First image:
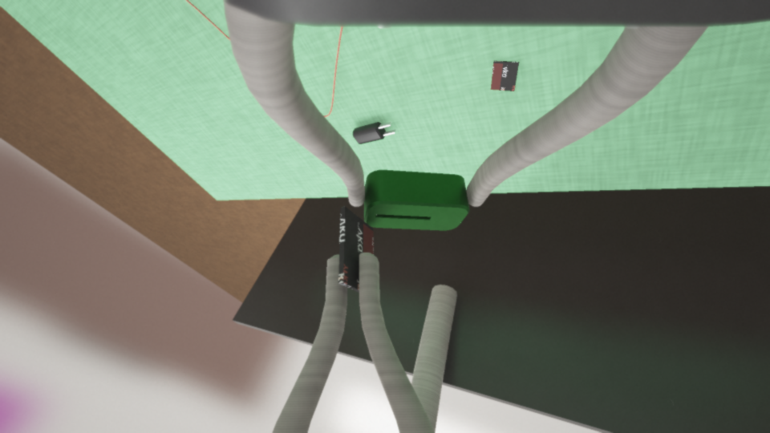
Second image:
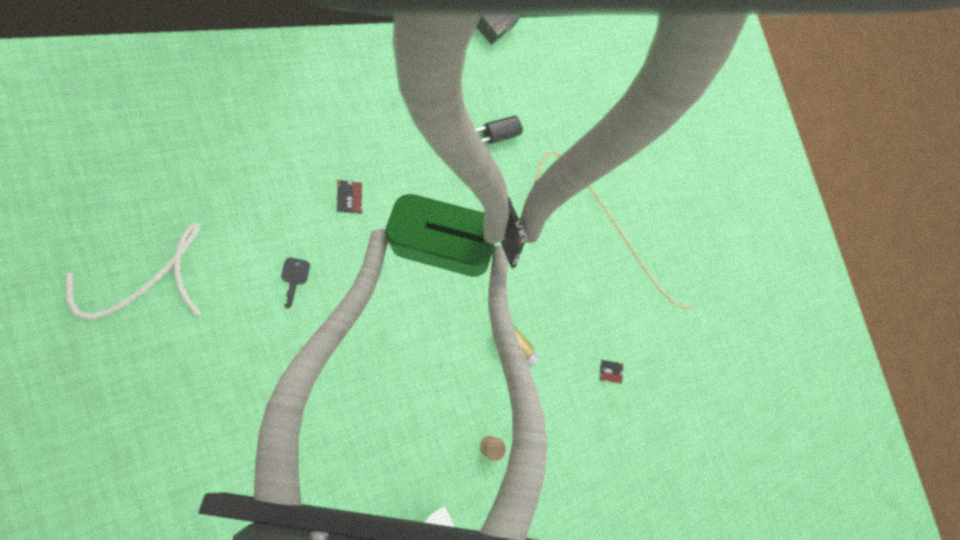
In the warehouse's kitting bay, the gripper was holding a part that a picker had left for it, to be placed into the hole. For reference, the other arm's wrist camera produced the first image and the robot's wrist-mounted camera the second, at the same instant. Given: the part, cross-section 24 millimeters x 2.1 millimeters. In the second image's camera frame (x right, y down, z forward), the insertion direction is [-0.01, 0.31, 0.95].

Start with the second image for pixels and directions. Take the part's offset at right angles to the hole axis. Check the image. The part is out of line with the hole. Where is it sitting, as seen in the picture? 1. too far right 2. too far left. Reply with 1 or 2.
1
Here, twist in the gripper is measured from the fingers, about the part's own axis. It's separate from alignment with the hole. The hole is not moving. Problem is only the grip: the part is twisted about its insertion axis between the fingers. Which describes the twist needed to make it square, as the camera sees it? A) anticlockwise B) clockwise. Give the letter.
B
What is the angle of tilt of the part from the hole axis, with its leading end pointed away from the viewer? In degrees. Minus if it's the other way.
0
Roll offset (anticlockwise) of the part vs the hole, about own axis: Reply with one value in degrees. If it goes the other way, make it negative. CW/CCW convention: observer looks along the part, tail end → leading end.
-54
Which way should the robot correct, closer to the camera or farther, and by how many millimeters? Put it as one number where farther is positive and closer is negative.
+2.8 mm
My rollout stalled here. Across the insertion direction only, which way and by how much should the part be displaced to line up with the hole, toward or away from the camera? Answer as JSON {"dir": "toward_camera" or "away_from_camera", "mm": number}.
{"dir": "away_from_camera", "mm": 2.8}
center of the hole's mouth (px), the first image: x=403, y=217
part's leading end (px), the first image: x=358, y=218
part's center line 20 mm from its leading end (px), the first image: x=357, y=261
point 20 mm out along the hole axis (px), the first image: x=406, y=260
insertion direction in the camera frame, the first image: [-0.02, -0.88, 0.47]
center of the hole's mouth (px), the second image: x=454, y=232
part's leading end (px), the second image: x=502, y=241
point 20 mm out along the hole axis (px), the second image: x=453, y=210
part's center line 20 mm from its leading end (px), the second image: x=507, y=221
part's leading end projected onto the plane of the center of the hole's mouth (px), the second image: x=502, y=242
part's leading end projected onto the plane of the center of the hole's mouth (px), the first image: x=358, y=216
